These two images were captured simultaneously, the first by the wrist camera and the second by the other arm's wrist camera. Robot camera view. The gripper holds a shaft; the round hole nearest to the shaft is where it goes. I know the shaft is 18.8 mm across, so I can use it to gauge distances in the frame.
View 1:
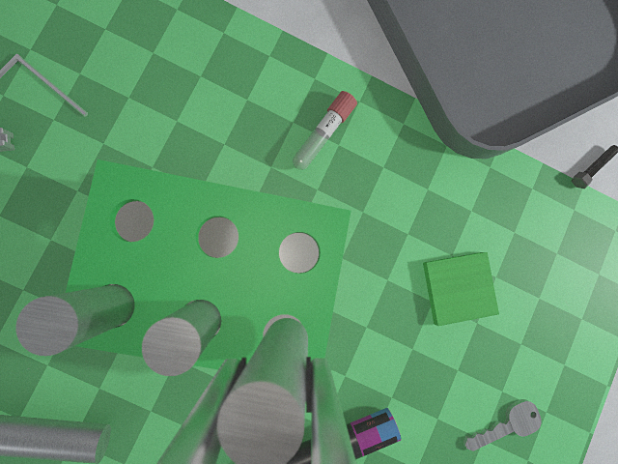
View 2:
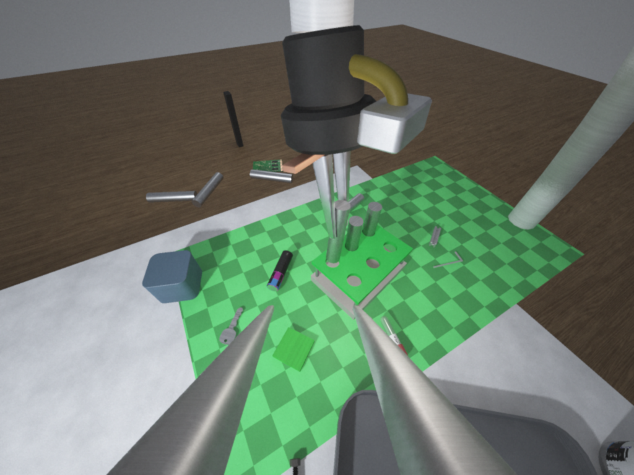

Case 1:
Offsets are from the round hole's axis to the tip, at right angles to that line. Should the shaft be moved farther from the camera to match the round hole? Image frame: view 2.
Yes
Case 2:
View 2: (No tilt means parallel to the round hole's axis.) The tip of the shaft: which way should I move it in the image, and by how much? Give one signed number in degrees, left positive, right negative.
-3°
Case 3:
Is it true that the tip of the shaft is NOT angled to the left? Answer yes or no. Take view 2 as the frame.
no
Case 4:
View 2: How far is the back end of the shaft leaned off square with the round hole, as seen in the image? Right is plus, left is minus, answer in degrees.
3°
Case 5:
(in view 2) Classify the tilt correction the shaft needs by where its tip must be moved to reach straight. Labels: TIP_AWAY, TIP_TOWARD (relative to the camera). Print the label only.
TIP_AWAY
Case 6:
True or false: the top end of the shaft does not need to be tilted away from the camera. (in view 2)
True
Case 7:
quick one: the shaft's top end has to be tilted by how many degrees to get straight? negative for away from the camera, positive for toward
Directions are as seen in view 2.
+5°
